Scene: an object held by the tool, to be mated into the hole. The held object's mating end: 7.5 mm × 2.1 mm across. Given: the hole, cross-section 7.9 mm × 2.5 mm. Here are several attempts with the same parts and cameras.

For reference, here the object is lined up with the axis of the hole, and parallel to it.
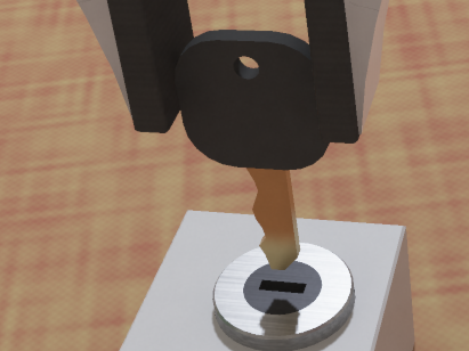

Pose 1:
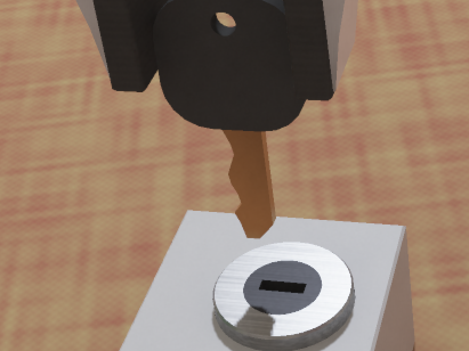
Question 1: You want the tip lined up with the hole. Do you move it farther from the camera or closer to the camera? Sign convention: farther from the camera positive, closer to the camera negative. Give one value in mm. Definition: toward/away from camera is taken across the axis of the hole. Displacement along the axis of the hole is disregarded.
-3
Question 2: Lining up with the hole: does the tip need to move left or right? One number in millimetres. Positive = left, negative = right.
-3
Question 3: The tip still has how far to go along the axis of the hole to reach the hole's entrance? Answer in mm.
10 mm

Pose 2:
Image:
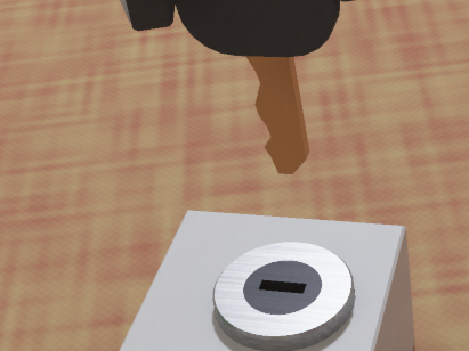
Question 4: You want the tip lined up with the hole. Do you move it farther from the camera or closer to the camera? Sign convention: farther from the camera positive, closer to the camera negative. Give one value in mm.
6
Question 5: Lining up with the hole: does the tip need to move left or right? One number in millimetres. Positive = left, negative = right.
3
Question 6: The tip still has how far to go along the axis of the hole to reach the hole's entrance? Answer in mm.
28 mm

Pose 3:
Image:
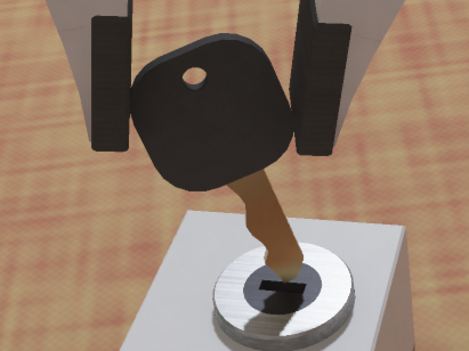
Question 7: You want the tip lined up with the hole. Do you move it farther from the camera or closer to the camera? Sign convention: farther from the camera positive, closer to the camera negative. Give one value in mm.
0
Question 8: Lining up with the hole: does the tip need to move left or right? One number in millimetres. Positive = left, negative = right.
1
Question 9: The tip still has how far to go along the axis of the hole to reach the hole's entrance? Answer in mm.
2 mm

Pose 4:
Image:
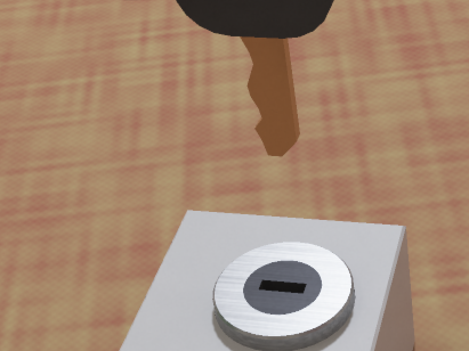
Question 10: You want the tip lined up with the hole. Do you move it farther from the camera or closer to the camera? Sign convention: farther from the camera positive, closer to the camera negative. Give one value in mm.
5
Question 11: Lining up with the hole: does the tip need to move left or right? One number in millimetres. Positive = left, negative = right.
2
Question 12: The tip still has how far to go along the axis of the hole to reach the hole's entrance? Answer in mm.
31 mm

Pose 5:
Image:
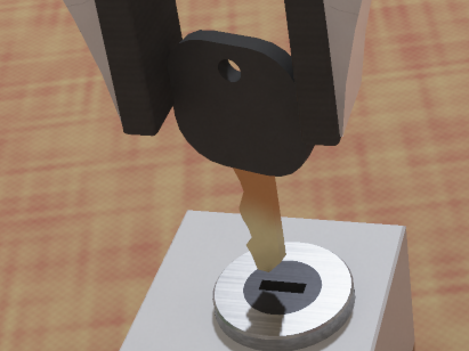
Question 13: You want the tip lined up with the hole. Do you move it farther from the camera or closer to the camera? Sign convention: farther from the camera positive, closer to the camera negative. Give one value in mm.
-1
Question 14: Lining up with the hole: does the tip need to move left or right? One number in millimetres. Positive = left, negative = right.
-2
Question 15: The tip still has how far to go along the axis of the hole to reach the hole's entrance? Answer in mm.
4 mm

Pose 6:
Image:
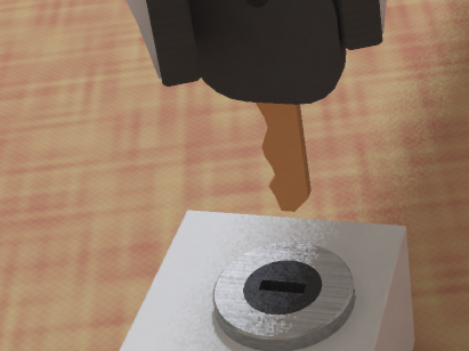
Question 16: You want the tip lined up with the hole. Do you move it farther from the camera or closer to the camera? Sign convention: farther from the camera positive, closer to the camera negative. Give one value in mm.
0
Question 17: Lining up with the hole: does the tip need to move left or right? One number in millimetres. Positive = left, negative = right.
3
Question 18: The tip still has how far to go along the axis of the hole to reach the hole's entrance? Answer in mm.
16 mm
